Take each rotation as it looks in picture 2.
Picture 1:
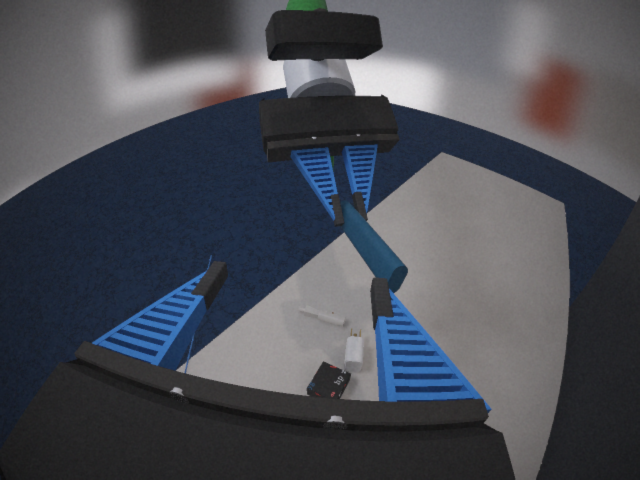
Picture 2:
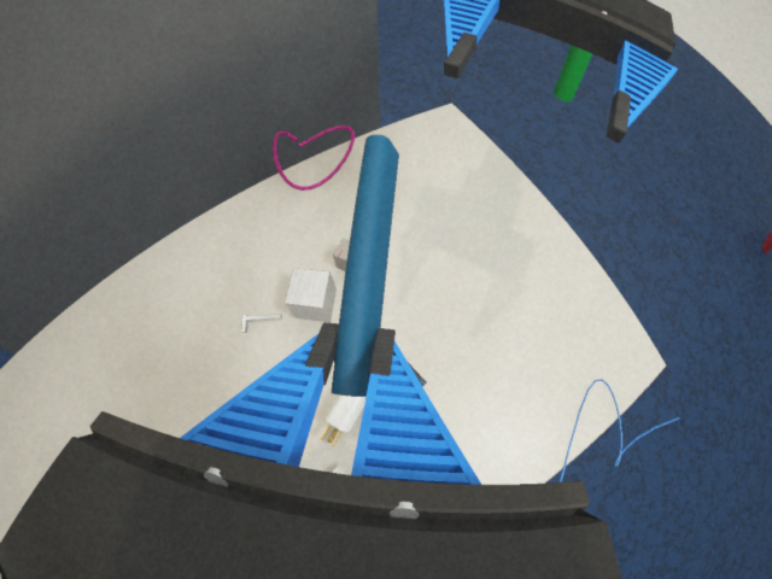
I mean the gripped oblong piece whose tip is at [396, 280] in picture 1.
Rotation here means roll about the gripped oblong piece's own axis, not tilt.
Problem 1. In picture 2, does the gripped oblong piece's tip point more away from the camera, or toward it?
Away
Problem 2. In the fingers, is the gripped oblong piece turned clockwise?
No
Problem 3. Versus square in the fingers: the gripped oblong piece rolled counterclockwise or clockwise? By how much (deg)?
Counterclockwise, 21°
